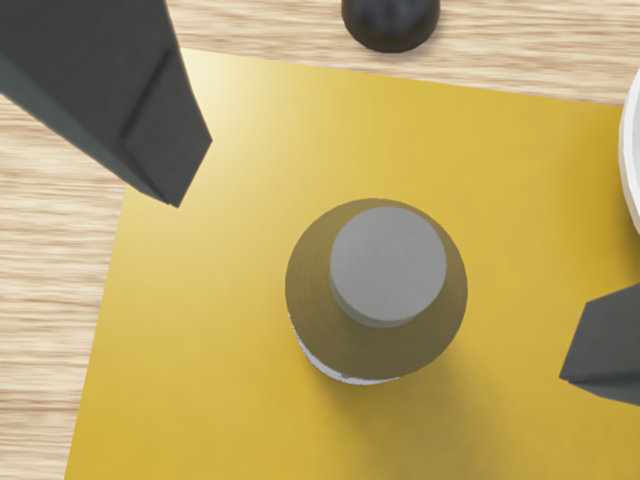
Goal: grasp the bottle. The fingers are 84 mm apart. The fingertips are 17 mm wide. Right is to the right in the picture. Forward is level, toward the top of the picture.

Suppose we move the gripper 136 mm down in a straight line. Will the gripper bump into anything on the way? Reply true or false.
false
